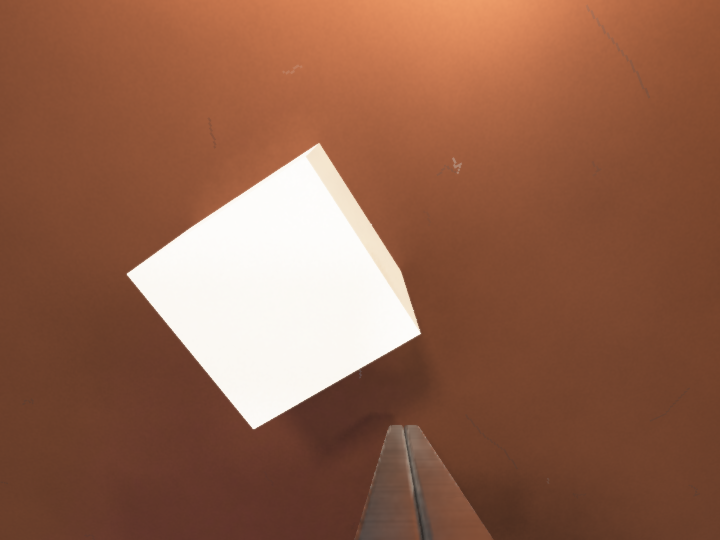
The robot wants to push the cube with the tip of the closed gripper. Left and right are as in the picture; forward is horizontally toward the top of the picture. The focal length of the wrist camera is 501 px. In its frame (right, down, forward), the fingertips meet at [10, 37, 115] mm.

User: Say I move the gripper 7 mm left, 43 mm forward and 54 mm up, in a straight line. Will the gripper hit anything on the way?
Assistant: No

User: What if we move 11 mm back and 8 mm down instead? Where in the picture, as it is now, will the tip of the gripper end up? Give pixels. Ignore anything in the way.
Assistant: [399, 449]
